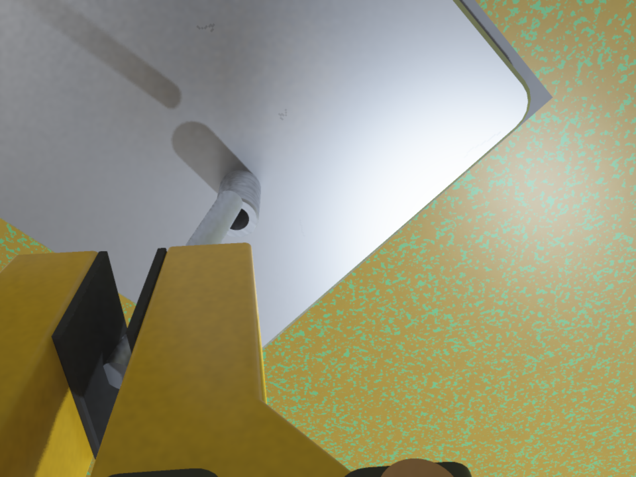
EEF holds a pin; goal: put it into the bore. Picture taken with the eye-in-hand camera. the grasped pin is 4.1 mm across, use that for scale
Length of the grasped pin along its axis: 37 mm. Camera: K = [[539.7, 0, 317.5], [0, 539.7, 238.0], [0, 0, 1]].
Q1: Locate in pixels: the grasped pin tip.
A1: (230,201)
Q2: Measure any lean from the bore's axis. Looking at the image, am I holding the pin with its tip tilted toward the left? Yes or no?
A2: No
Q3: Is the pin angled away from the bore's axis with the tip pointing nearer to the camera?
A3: yes
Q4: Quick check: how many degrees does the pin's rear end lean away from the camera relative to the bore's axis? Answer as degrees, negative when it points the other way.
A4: 7
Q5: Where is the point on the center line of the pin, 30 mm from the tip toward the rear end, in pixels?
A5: (149,329)
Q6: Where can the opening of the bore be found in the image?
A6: (235,218)
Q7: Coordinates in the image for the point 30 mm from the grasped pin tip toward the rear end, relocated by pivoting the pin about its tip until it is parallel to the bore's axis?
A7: (209,319)
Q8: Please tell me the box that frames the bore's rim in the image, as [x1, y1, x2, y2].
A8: [222, 207, 249, 230]
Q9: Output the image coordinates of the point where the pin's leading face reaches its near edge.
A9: (231,191)
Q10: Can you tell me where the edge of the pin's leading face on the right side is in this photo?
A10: (242,205)
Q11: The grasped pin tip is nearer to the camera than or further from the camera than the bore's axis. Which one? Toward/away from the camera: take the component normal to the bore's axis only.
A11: nearer
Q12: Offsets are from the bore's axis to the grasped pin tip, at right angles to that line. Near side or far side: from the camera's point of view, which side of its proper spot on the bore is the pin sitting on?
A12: Near side
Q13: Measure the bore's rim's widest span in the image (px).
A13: 26 px
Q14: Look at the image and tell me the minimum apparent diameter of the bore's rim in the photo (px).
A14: 23 px
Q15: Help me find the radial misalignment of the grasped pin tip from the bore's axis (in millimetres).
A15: 5.0 mm
